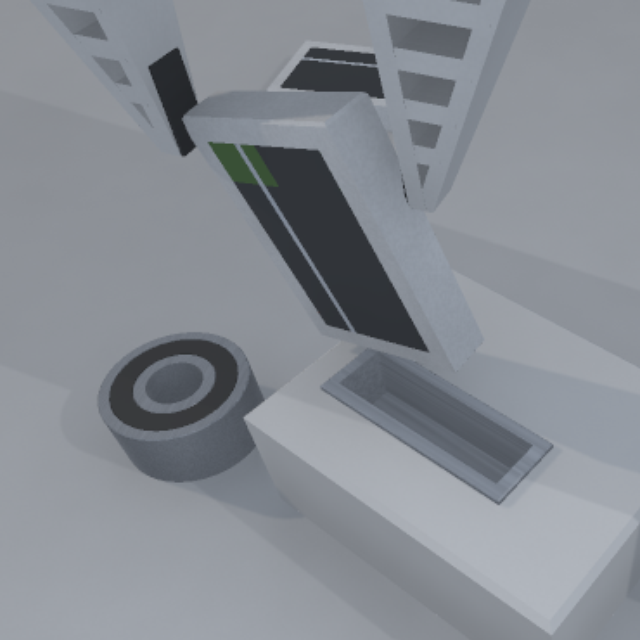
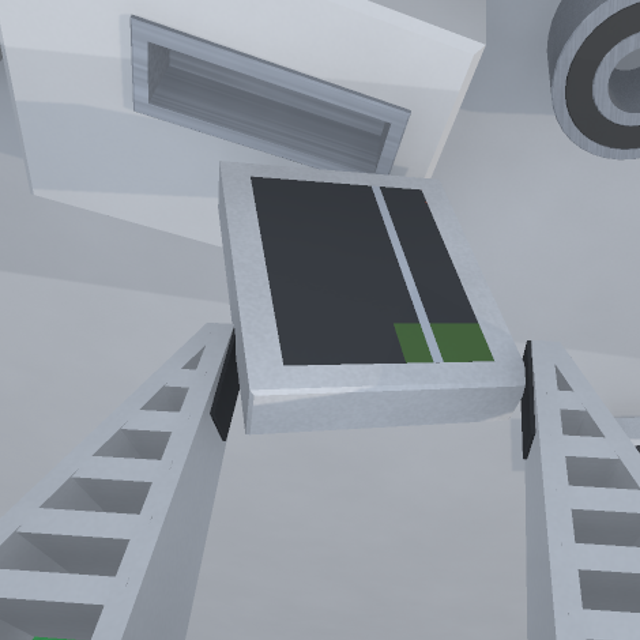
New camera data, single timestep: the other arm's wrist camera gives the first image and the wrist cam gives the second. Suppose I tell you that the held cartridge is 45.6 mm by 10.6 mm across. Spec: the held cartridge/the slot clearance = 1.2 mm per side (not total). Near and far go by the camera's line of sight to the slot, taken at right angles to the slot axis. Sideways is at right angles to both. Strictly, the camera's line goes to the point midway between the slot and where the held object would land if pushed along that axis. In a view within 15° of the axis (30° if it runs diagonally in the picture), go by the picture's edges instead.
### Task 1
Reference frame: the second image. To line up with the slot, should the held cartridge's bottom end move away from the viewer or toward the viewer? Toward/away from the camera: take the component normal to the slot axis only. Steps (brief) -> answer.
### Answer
The second image: leading end at [331, 191], slot at [269, 113]
The first image: leading end at [399, 338], slot at [433, 413]
Let g be the gap along the axis, d the offset away from the second image's camera, and s the offset to the right in the second image
s ≈ 16.1 mm
In the second image it looks 8.8 mm out along the axis: 0.56 g + 0.82 d - 0.08 s = 8.8
In the first image it looks -4.8 mm across the axis (right is positive): 0.79 d - 0.61 s = -4.8
Solving: g = 8.7 mm, d = 6.4 mm
Answer: toward
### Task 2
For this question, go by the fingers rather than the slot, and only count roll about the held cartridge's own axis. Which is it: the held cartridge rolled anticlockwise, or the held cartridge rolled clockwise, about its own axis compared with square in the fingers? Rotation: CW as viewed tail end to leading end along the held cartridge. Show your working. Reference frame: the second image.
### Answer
Across its leading end, its midline runs from [221, 183] to [429, 198]
Square in the fingers, that would run from [224, 207] to [433, 176]
So it's rolled about 14° clockwise
Answer: clockwise
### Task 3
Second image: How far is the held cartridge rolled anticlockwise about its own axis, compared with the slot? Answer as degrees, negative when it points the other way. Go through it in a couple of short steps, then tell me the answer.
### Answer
Across its leading end, its midline runs from [221, 183] to [429, 198]
Matched to the slot, that would run from [221, 178] to [427, 203]
So it's rolled about 3° anticlockwise
Answer: 3
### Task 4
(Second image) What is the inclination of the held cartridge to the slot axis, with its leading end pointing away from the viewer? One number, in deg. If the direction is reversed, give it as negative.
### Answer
8
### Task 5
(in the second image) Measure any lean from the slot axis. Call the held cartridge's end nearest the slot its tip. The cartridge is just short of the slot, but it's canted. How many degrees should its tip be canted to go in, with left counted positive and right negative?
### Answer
-16°
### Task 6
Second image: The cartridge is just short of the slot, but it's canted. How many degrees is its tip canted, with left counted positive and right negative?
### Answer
+16°
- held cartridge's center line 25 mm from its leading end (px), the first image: [349, 251]
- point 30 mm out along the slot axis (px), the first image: [417, 318]
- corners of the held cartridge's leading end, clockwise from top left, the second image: [222, 162], [435, 179], [423, 216], [220, 203]
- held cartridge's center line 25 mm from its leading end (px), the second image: [354, 270]
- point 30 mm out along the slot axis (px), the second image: [236, 207]
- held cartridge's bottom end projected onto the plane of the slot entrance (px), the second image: [336, 166]
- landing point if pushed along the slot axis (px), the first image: [404, 364]
